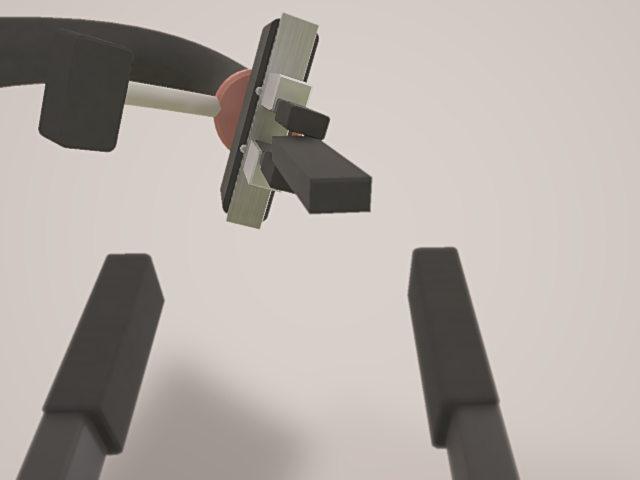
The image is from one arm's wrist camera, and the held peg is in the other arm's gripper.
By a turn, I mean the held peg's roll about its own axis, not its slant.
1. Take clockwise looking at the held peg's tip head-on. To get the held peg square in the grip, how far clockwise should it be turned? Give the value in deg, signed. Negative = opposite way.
16.5
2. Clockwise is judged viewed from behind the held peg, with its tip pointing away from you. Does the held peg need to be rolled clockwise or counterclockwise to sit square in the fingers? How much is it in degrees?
Counterclockwise, 16.5°
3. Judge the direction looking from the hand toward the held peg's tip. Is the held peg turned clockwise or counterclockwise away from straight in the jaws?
Clockwise
